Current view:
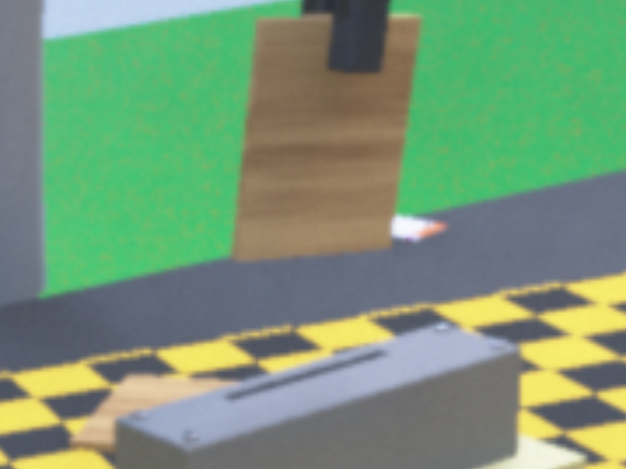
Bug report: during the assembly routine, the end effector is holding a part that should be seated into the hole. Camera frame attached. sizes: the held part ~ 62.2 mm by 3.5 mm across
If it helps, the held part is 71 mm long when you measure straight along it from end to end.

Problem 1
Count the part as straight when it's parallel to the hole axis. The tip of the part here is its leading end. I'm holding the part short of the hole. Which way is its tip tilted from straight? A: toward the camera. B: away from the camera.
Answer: A
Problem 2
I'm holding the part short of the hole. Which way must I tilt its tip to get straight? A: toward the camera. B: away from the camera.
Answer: B
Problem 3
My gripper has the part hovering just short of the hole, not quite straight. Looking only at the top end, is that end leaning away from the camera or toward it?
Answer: Away from the camera.
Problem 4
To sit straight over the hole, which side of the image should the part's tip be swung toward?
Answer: Right
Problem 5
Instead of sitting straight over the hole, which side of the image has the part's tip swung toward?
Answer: Left
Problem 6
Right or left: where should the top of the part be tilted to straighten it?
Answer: left
